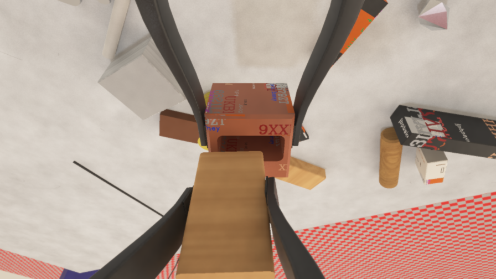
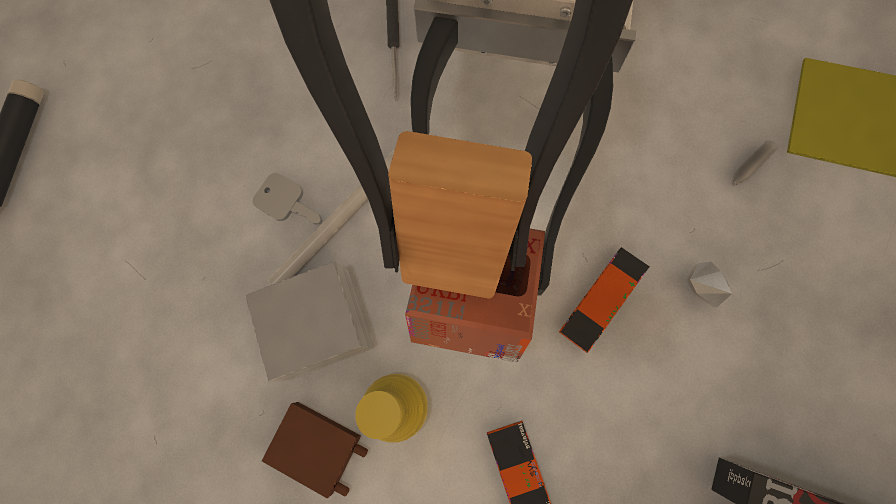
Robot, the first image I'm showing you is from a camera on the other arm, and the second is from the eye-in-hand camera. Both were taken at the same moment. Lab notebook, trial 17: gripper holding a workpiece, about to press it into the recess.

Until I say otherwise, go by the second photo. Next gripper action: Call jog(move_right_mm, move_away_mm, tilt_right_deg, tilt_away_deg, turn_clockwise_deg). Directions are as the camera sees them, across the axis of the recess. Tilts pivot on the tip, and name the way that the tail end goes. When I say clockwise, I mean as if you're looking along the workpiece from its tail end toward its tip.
jog(10.8, 5.1, -1, -1, 1)
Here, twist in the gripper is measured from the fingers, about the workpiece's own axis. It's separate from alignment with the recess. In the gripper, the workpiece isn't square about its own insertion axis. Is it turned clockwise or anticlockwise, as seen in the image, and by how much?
clockwise, 11°
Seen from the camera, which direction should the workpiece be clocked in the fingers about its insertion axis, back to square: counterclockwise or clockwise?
counterclockwise
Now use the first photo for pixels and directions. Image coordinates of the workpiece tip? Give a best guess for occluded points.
(231,162)
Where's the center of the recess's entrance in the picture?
(250,148)
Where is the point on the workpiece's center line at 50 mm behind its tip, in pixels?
(228,243)
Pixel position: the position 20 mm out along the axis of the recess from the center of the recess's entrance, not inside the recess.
(251,173)
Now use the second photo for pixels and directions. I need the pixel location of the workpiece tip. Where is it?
(450,271)
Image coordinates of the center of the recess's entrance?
(480,267)
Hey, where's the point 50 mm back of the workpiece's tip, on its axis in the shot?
(457,199)
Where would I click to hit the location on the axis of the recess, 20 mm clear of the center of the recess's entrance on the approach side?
(484,243)
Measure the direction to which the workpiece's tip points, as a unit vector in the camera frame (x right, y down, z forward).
[-0.04, 0.44, 0.90]
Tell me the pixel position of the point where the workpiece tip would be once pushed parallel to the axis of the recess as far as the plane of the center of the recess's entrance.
(450,276)
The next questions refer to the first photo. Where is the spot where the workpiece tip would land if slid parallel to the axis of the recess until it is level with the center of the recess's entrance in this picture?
(232,157)
